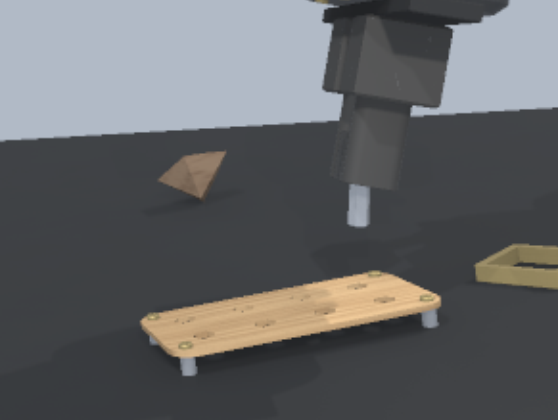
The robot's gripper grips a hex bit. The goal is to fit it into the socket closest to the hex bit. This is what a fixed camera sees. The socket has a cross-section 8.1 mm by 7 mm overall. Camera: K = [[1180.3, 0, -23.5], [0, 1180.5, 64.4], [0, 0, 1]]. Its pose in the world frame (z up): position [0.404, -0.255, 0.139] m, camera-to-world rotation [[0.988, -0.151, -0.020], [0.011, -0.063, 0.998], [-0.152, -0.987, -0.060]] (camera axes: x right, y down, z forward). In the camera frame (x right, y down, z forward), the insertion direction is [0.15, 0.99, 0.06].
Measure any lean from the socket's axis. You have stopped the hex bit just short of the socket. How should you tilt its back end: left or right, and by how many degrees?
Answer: Left, 10°
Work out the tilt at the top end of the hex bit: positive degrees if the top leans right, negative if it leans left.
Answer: +10°
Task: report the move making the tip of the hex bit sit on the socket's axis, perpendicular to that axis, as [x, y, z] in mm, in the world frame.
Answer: [-3.6, -0.6, 0.0]
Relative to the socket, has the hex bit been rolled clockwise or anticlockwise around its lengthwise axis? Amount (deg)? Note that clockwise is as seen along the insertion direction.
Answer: Can't tell exactly from this view: somewhere between 18° clockwise and 24° anticlockwise. A closer look or another angle would help.
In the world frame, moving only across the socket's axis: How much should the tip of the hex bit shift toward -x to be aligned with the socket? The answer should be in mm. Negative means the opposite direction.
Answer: 3.6
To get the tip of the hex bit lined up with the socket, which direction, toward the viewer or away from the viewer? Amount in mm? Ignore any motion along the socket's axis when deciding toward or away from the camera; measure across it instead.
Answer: Can't tell exactly from this view: probably between 10.0 mm toward and 1.0 mm away. I'd look again from closer, or from another side.
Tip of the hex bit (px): (358, 225)
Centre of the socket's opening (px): (357, 286)
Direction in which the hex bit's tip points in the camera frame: [-0.01, 1.00, 0.09]
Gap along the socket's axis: 22.6 mm
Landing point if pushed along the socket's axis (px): (366, 284)
